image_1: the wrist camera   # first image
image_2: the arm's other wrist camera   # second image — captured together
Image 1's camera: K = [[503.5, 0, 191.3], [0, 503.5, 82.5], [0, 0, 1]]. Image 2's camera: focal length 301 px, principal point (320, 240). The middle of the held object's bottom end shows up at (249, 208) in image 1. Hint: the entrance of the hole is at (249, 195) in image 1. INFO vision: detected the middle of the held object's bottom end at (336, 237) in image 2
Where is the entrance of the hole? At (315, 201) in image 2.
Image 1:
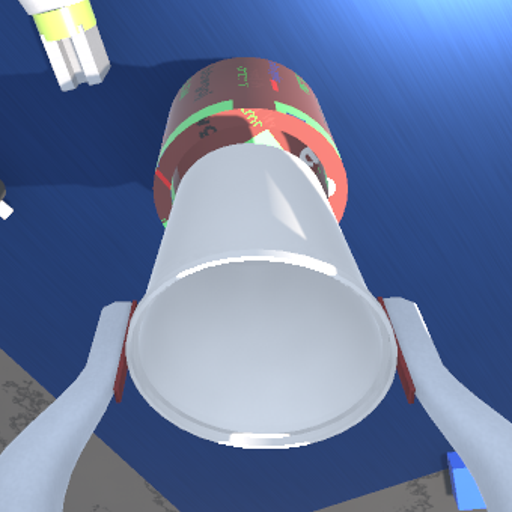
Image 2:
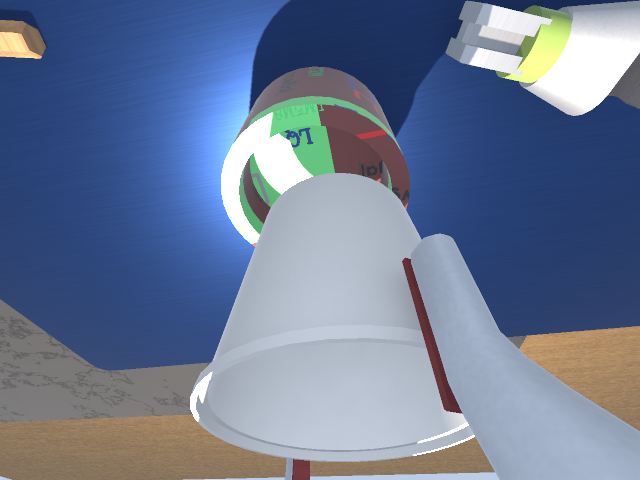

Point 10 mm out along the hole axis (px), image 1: (250, 212)
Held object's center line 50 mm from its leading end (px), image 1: (257, 341)
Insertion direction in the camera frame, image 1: [0.06, -0.38, 0.92]
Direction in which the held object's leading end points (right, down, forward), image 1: [0.07, -0.39, 0.92]
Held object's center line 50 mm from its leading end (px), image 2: (345, 391)
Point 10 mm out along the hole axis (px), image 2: (315, 217)
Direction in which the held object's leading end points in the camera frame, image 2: [0.00, -0.65, 0.76]
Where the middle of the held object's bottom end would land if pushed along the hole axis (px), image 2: (334, 206)
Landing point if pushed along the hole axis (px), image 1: (247, 177)
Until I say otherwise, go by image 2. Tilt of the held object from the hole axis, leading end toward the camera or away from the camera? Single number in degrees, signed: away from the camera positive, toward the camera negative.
0
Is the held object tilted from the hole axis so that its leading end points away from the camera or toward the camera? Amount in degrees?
0°
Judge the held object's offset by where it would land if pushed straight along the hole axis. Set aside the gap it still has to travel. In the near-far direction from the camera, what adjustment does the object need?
Move it nearer the camera.
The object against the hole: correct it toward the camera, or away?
toward the camera
